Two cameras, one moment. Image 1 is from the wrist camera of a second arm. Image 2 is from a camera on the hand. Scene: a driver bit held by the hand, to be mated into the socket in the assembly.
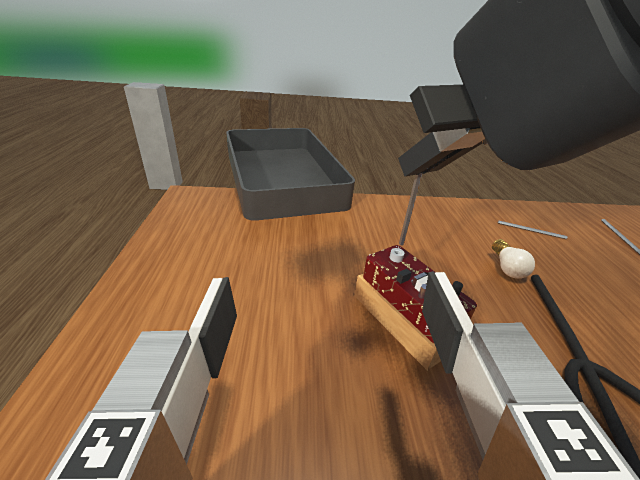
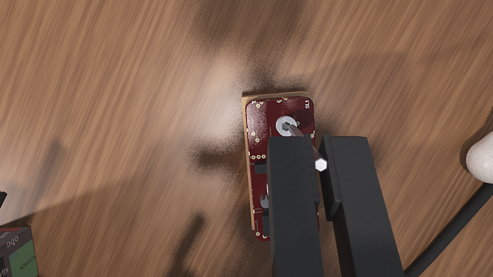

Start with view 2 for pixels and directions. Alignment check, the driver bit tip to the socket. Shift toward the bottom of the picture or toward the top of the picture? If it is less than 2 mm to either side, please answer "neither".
neither

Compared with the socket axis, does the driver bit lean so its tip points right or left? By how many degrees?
right, 1 degree

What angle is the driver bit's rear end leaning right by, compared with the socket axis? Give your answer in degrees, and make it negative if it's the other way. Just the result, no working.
-1

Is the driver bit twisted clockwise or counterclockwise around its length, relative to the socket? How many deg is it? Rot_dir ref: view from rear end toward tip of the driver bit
Unclear from this view: somewhere between 30 degrees clockwise and 0 degrees. A closer look or another angle would help.

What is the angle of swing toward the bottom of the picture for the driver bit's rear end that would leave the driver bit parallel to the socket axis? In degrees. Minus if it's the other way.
-1
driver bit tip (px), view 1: (401, 244)
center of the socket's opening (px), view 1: (397, 252)
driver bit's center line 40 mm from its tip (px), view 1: (415, 188)
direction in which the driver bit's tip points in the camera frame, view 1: [-0.05, 0.80, 0.60]
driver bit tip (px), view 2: (292, 127)
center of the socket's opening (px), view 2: (286, 126)
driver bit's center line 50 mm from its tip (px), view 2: (311, 153)
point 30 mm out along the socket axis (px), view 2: (297, 137)
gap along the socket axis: 6 mm
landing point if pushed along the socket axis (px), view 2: (290, 126)
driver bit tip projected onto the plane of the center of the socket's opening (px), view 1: (399, 251)
